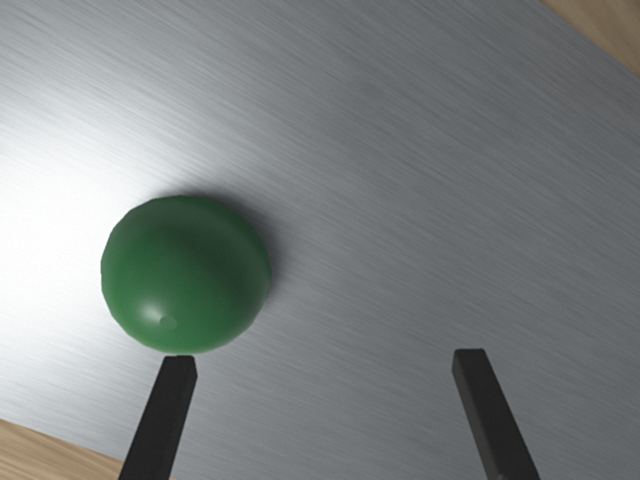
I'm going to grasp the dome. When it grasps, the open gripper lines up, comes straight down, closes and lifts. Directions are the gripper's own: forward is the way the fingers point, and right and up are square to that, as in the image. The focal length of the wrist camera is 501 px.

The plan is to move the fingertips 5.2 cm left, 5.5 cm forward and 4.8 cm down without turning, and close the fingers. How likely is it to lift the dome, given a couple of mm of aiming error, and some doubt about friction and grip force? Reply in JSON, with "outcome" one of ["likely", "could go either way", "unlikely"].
{"outcome": "unlikely"}
